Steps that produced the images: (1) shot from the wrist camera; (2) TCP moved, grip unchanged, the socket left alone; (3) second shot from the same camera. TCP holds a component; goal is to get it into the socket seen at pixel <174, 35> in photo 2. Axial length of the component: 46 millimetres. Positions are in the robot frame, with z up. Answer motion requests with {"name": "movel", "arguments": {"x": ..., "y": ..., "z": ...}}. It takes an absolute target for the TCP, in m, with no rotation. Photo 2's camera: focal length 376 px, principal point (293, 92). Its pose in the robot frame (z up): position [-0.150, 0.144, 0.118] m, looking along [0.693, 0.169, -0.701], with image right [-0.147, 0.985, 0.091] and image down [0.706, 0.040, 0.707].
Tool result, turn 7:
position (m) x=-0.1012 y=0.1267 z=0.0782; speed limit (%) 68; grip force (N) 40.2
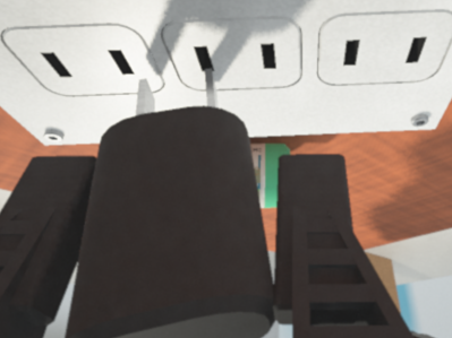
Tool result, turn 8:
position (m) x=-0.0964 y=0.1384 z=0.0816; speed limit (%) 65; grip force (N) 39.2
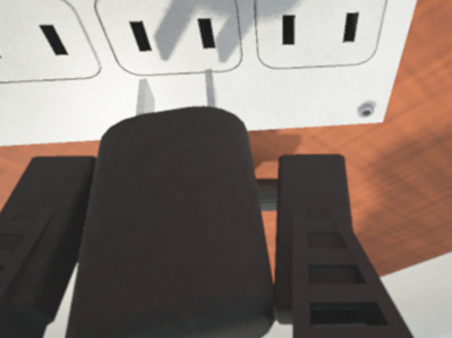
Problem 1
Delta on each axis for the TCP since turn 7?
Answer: x=0.0048 y=0.0117 z=0.0034
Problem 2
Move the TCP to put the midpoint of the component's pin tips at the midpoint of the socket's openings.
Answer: {"name": "movel", "arguments": {"x": -0.1053, "y": 0.1374, "z": 0.0771}}
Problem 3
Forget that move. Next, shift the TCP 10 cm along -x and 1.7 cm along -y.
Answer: {"name": "movel", "arguments": {"x": -0.1964, "y": 0.1214, "z": 0.0816}}
